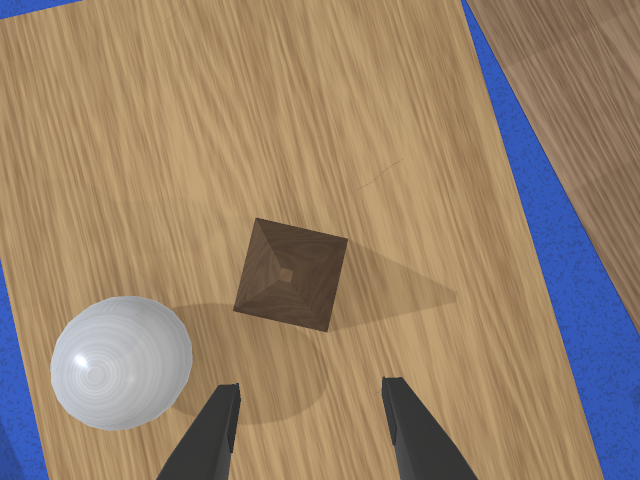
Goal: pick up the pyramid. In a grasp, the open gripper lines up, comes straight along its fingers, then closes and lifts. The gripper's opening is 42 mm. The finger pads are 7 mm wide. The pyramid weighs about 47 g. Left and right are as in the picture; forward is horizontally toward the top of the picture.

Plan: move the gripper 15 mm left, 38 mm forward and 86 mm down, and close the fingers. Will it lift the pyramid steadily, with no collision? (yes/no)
yes

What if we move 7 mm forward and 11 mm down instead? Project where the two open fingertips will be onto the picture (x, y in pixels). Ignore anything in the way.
(245, 359) and (376, 354)

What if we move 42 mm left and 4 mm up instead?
(89, 396) and (238, 389)
